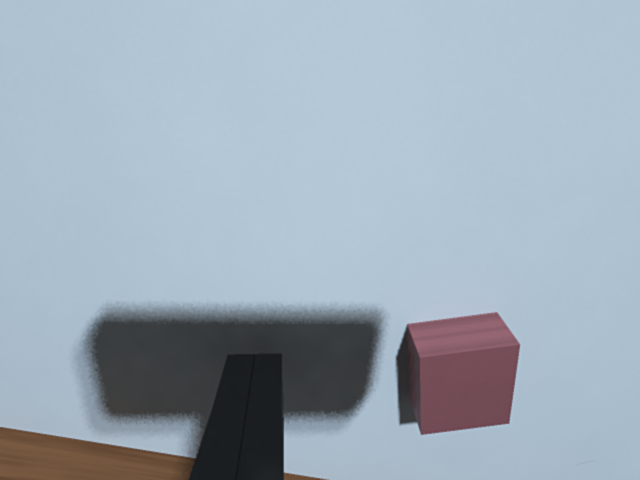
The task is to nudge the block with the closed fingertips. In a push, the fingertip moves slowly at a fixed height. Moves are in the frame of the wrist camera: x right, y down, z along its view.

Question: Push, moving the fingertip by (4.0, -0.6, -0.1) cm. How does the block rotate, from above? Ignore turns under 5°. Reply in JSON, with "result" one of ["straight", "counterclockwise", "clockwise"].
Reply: {"result": "clockwise"}

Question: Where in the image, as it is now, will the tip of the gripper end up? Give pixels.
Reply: (428, 353)
